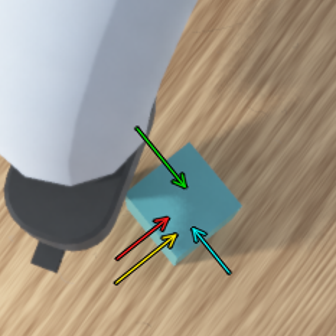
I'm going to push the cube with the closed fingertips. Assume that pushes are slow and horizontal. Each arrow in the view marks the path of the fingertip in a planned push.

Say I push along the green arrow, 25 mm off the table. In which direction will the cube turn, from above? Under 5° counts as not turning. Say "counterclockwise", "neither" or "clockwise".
clockwise
